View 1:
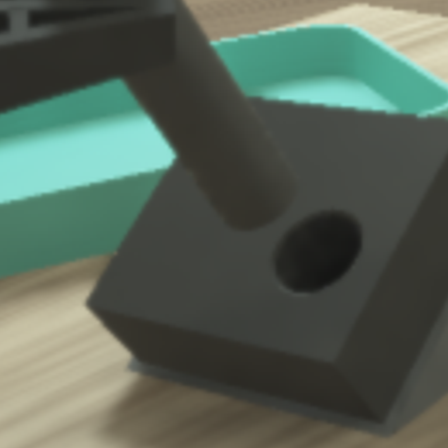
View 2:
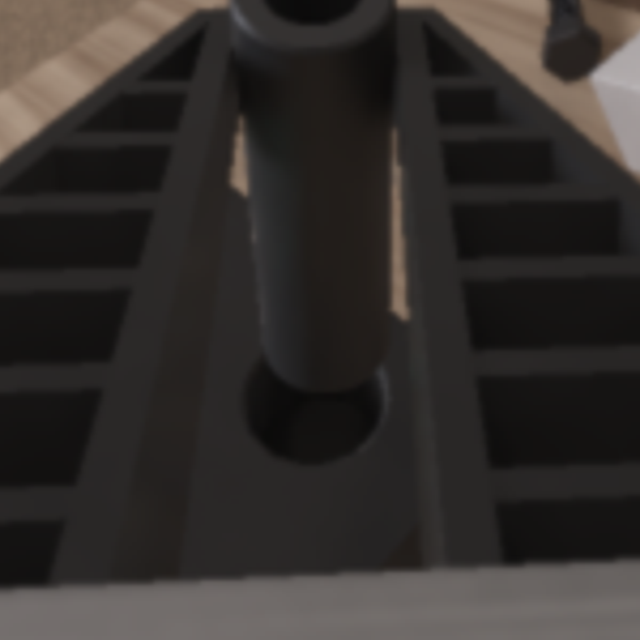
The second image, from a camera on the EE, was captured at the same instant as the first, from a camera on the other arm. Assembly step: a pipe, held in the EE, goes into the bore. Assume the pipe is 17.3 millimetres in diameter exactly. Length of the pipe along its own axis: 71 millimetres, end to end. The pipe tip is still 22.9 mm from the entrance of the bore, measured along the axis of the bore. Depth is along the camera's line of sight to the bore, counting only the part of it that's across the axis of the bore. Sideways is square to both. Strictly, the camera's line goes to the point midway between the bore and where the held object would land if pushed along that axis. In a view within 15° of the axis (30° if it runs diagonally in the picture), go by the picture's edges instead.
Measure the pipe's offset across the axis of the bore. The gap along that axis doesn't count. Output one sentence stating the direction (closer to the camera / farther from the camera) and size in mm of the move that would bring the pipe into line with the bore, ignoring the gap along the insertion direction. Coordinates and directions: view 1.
Move it 1.6 mm farther from the camera.
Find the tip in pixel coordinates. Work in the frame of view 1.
(258, 196)
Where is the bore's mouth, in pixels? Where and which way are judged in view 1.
(316, 251)
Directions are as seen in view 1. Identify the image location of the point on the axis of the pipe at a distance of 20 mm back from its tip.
(213, 130)
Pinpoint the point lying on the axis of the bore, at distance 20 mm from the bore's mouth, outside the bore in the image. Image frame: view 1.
(272, 193)
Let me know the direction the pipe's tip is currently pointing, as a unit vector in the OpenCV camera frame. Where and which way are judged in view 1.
[0.27, 0.56, 0.78]
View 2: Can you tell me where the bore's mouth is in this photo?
(315, 397)
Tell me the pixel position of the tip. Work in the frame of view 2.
(327, 335)
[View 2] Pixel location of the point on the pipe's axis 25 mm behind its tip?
(323, 233)
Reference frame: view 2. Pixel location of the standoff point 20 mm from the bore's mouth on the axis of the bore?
(311, 333)
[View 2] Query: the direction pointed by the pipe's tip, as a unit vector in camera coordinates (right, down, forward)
[-0.07, 0.65, 0.75]
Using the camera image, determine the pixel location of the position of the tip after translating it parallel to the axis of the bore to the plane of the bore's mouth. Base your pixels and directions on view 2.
(330, 410)
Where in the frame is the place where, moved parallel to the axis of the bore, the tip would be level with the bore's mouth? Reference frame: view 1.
(309, 262)
